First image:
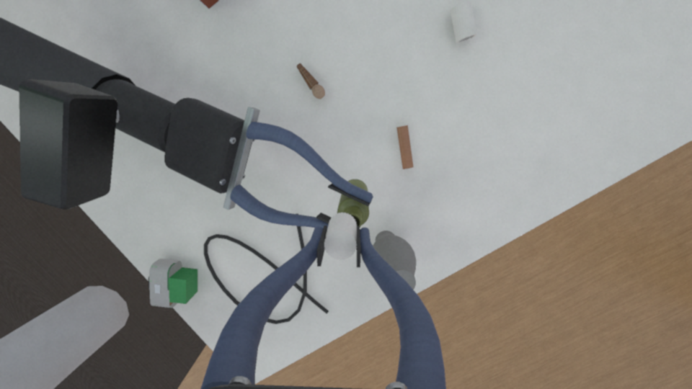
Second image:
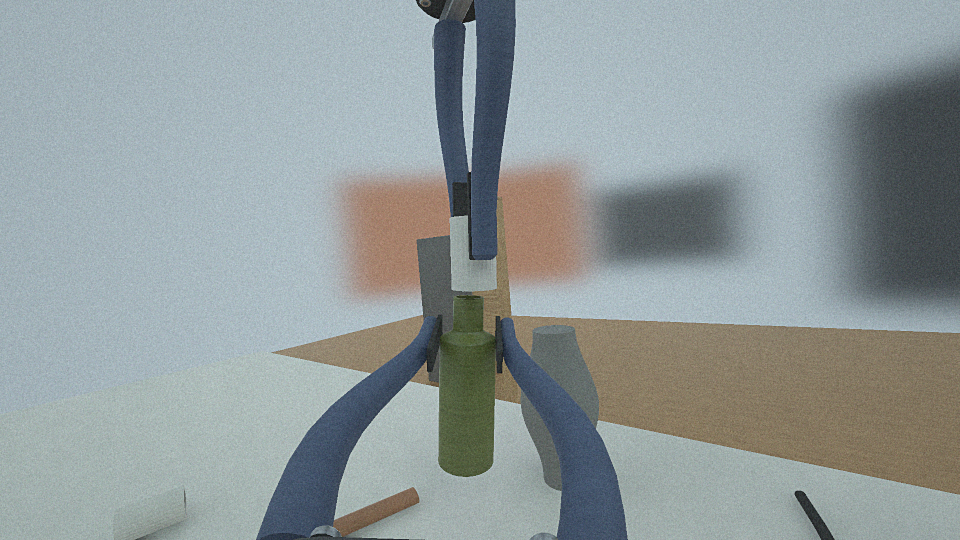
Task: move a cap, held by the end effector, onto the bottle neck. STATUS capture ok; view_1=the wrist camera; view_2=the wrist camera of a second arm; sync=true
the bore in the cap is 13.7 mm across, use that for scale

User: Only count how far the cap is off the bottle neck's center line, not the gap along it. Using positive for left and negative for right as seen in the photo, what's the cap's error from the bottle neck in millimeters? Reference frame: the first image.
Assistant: +6.3 mm
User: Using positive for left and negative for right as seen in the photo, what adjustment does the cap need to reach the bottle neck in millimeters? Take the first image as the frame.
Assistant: -6.3 mm
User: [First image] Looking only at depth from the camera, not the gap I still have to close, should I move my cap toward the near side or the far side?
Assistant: Toward the near side.
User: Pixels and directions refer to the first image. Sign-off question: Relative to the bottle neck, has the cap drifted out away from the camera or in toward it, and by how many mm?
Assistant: Out away from the camera, 1.0 mm
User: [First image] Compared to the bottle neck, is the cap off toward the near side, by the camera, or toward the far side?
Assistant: Toward the far side, 1.0 mm.
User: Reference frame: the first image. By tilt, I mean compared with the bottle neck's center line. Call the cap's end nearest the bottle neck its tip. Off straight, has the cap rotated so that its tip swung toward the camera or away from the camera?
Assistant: Away from the camera
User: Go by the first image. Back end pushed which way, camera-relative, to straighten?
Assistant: Away from the camera.
